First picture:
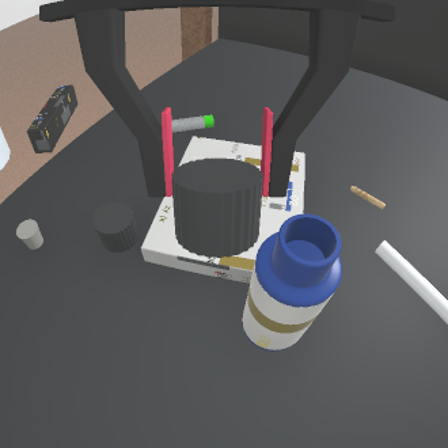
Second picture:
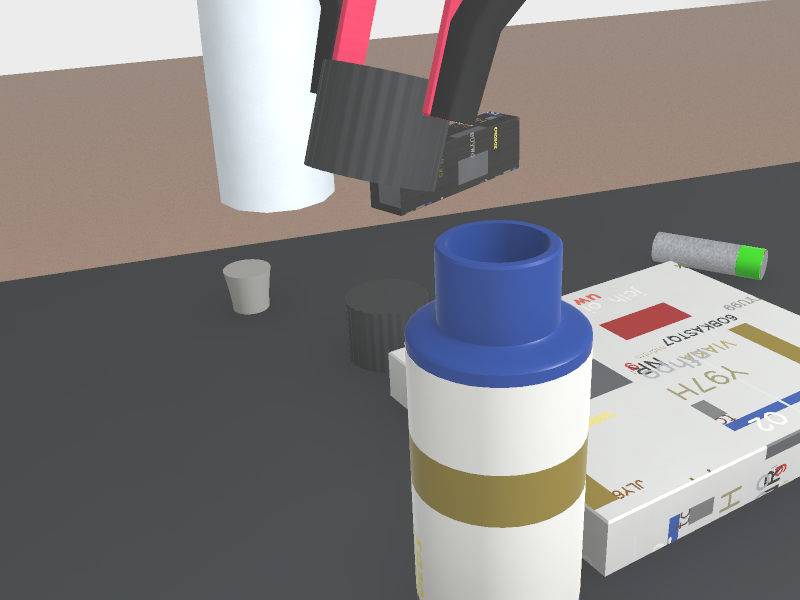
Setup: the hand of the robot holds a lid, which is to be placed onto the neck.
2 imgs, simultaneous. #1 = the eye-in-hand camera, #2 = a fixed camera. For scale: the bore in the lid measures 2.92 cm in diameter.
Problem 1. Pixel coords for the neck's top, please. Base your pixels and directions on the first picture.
[310, 238]
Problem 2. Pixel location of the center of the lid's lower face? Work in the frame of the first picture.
[217, 232]
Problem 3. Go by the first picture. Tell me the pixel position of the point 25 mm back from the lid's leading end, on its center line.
[217, 174]
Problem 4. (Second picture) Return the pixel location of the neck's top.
[498, 241]
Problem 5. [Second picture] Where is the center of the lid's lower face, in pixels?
[369, 177]
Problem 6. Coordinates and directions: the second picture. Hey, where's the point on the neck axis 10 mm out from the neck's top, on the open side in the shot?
[498, 199]
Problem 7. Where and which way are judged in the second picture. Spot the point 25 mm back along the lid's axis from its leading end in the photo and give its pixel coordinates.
[389, 75]
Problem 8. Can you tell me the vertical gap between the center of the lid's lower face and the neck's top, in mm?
7.2 mm
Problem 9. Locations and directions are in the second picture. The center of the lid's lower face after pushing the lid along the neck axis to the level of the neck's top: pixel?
[371, 204]
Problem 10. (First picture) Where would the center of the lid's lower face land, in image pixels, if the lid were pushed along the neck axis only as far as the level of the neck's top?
[216, 242]
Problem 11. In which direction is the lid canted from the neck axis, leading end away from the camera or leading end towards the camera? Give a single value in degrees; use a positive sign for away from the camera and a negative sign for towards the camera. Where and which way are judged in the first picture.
-19
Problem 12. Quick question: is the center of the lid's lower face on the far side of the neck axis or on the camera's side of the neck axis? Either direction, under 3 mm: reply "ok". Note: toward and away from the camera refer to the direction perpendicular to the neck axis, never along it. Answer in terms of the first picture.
camera's side
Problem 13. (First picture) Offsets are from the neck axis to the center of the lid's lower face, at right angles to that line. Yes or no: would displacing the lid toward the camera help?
No
